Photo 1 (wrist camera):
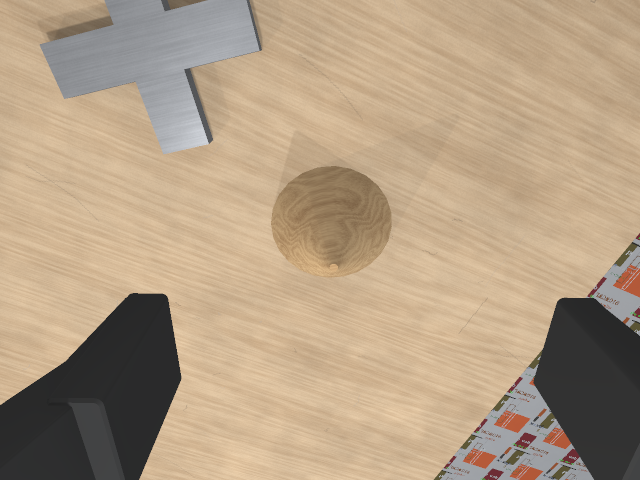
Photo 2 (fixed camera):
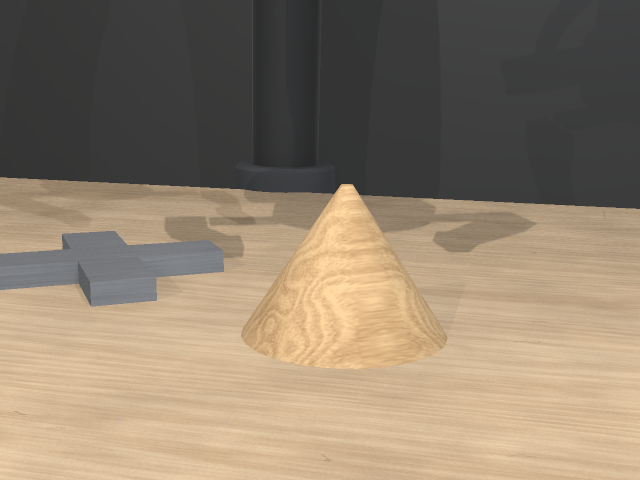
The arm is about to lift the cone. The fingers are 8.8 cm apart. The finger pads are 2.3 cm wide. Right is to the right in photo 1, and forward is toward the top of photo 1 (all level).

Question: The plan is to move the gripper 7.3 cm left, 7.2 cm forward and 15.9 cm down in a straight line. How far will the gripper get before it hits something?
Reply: All the way
